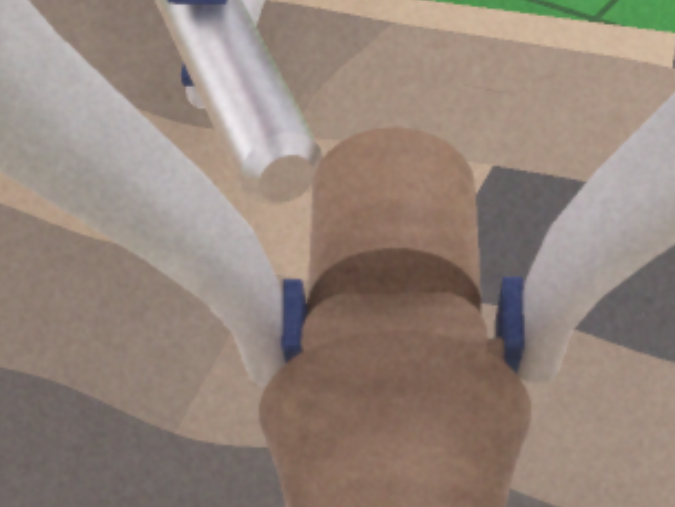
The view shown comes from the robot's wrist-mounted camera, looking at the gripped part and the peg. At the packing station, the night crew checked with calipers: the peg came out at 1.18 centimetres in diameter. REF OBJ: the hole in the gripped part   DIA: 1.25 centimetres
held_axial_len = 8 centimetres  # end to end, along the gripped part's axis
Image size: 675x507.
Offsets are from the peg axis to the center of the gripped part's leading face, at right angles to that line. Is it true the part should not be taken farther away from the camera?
No
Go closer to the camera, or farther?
Farther.
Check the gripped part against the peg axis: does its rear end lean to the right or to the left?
left
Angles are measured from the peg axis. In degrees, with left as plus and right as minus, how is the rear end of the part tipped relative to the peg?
+20°
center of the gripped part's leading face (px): [393, 189]
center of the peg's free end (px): [286, 179]
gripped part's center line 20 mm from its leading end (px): [394, 309]
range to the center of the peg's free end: 18.3 cm
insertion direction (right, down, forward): [-0.36, -0.77, 0.53]
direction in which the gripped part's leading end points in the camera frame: [-0.01, -0.85, 0.53]
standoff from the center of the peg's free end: 13.4 mm
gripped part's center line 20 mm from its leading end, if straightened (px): [453, 296]
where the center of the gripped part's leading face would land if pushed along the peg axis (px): [357, 125]
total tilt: 21 deg
